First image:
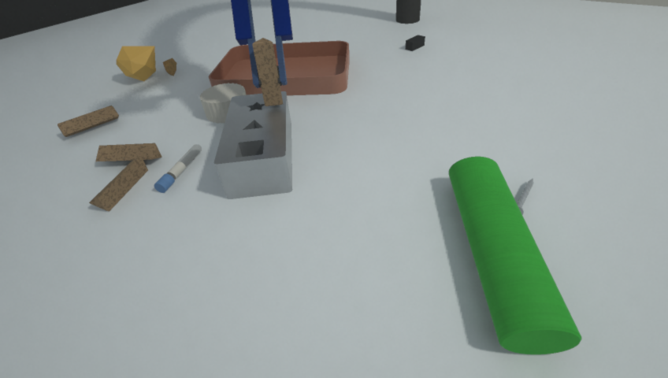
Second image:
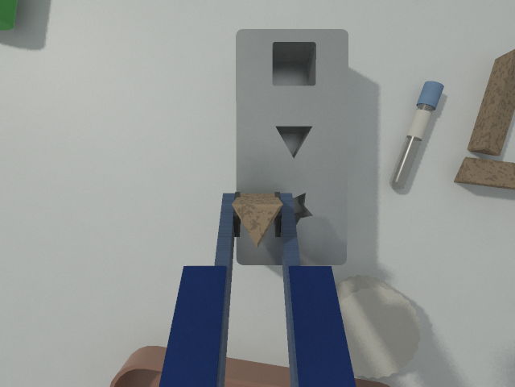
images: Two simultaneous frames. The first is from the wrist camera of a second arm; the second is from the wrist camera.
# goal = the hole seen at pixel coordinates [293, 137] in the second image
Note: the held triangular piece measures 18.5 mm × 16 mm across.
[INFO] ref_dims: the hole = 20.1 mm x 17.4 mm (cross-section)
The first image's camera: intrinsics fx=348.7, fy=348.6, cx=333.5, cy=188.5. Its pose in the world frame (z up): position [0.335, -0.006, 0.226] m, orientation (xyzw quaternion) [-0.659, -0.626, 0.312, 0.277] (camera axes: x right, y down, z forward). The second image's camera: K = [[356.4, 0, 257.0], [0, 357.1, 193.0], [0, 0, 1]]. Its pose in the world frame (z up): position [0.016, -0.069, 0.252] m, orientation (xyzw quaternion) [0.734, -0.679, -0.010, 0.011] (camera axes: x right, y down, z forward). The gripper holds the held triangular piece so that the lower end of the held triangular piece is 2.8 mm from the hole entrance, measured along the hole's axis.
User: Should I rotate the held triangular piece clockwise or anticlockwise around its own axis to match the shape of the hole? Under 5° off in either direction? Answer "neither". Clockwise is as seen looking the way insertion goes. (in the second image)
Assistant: neither
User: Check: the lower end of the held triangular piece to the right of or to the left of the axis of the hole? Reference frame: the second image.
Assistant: left
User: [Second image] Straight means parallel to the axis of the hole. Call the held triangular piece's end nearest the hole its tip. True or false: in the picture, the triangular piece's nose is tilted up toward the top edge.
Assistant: True
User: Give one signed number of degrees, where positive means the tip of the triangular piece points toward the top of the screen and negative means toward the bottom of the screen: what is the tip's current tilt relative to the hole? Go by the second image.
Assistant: 2
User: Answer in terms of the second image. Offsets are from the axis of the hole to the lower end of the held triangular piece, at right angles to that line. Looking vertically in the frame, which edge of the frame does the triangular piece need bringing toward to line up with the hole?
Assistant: The top edge
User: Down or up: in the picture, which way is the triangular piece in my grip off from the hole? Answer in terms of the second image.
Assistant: down
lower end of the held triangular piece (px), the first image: [274, 103]
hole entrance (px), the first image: [253, 125]
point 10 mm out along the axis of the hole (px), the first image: [251, 116]
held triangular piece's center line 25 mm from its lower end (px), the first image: [270, 80]
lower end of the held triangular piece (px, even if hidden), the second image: [257, 203]
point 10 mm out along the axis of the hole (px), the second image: [295, 134]
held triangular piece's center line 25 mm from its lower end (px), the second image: [257, 208]
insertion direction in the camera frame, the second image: [0.00, -0.03, 1.00]
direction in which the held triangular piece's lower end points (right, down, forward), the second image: [0.00, -0.07, 1.00]
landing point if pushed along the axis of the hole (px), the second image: [257, 202]
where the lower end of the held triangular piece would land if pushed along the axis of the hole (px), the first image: [274, 106]
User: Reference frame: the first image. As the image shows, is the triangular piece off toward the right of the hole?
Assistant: Yes
